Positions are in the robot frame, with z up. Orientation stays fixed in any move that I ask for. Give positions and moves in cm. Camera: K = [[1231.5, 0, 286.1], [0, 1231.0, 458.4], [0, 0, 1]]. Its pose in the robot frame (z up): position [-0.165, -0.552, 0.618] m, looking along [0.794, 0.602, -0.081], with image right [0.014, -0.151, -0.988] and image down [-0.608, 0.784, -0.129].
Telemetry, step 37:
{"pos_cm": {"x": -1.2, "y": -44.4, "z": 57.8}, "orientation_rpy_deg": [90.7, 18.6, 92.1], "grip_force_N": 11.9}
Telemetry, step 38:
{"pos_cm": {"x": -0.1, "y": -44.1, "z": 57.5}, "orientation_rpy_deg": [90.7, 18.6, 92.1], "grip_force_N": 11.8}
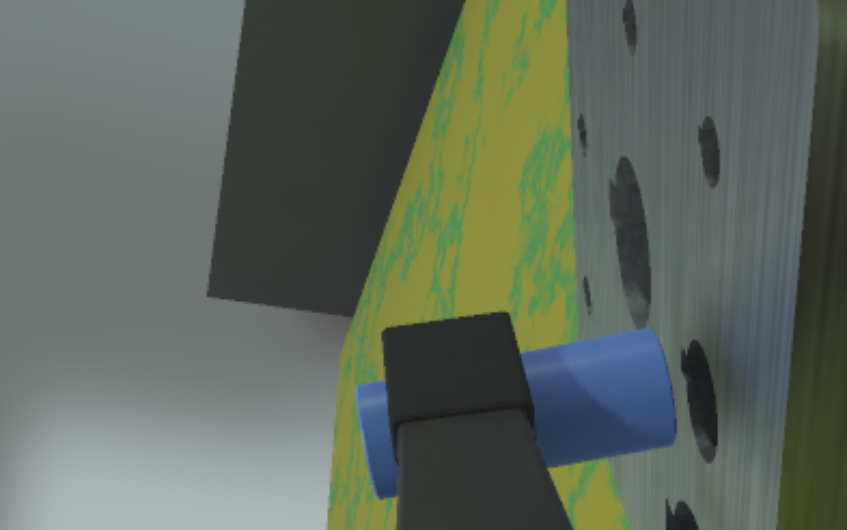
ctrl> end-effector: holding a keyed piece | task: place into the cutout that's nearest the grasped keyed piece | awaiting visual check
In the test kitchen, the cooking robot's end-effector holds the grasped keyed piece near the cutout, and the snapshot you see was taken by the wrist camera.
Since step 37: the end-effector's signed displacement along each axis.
{"x": 1.1, "y": 0.3, "z": -0.3}
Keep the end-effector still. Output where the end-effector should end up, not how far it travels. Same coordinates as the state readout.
{"x": -0.1, "y": -44.1, "z": 57.5}
